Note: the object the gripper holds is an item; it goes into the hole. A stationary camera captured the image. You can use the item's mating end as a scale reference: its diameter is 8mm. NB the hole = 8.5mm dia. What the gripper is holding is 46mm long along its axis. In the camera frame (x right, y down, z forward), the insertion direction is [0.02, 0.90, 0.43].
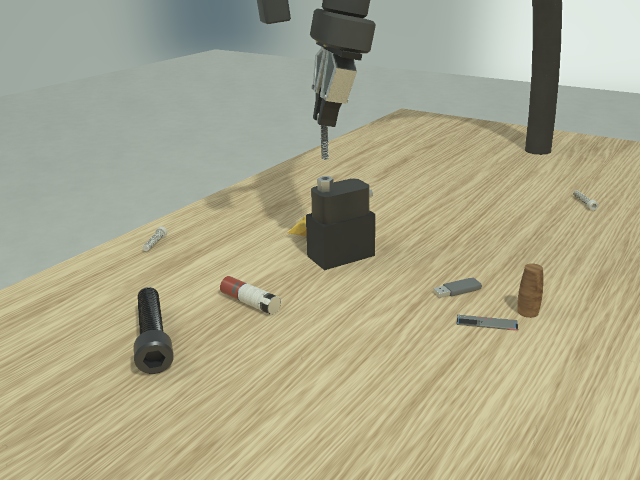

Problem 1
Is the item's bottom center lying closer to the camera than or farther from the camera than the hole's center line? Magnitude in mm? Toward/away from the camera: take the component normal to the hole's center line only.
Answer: Can't tell exactly from this view: probably between 8 mm closer and 5 mm farther. A closer look or another angle would help.
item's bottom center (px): (325, 158)
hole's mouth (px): (325, 178)
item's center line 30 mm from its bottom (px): (324, 129)
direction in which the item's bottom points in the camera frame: [0.04, 0.92, 0.40]
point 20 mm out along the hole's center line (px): (324, 159)
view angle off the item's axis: 73°
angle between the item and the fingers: 13°
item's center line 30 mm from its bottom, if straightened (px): (324, 130)
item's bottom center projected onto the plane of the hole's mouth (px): (325, 177)
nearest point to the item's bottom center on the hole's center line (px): (324, 159)
